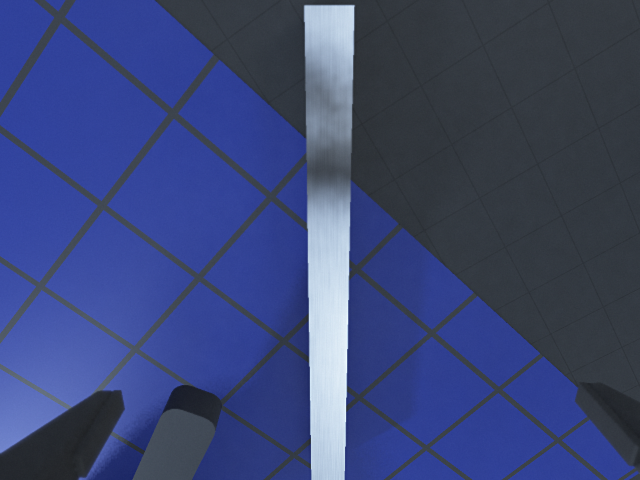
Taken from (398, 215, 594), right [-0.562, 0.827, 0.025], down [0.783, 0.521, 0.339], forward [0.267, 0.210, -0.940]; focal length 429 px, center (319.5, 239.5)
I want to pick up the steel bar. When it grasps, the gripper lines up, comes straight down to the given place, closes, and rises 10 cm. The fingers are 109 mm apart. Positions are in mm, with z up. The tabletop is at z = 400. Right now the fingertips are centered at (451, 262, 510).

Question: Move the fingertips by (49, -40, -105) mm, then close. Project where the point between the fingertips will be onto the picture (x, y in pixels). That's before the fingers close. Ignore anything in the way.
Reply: (204, 280)

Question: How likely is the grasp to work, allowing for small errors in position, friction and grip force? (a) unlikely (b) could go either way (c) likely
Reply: a

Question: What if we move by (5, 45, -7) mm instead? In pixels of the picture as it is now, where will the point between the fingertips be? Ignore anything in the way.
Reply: (468, 459)

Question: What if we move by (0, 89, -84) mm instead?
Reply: (489, 358)

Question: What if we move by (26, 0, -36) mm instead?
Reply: (296, 376)

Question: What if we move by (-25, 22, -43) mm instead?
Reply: (437, 285)

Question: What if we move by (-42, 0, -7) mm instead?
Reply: (455, 247)

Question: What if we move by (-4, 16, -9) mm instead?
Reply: (408, 386)

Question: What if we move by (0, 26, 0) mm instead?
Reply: (436, 441)

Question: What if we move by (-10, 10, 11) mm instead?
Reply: (421, 420)
